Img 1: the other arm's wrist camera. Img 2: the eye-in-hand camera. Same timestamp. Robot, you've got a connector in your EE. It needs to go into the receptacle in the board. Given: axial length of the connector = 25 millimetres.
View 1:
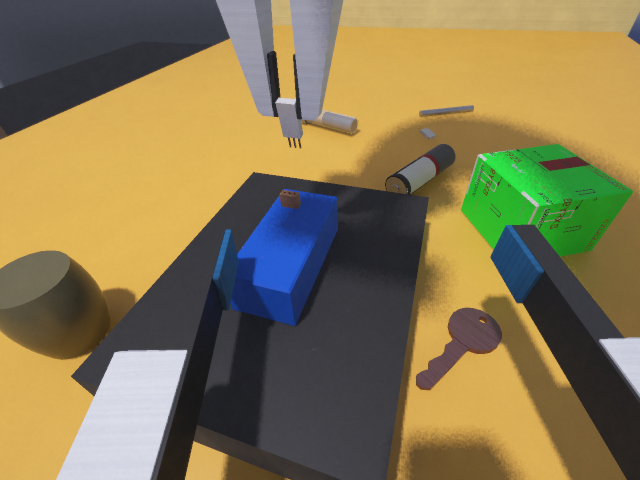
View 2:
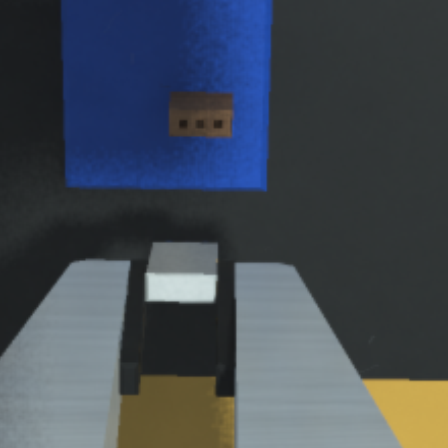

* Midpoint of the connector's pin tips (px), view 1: (295, 147)
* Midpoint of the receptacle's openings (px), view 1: (289, 192)
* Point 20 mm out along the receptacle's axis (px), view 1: (285, 156)
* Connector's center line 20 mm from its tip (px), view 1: (288, 110)
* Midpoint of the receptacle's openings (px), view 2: (200, 124)
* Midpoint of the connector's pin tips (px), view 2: (187, 243)
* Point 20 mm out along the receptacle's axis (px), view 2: (198, 179)
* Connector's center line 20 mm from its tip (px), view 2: (182, 279)
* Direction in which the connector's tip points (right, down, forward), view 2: [0.02, -0.20, 0.98]
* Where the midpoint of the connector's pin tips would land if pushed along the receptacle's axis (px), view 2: (190, 185)
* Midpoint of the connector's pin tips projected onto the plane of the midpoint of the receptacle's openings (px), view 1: (299, 183)
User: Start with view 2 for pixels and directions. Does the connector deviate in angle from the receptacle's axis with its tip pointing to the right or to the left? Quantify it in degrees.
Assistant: Right, 1°
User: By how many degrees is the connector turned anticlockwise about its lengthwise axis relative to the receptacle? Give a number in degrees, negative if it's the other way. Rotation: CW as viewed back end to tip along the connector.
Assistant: 0
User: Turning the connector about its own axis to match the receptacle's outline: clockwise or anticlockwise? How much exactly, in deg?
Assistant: 0°
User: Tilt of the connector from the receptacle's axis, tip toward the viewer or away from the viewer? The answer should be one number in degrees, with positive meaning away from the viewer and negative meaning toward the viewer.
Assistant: 13
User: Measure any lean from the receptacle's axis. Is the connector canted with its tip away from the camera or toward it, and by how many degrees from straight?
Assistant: Tip away from the camera, 13°
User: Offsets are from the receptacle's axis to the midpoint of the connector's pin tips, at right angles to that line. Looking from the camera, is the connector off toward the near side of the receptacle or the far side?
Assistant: Far side
